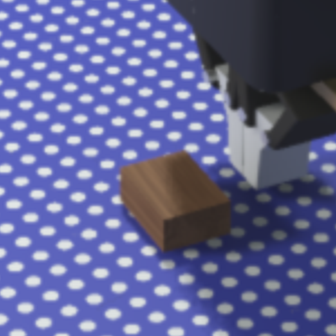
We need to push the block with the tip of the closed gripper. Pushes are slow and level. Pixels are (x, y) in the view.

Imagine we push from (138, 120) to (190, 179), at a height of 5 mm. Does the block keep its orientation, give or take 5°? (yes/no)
no
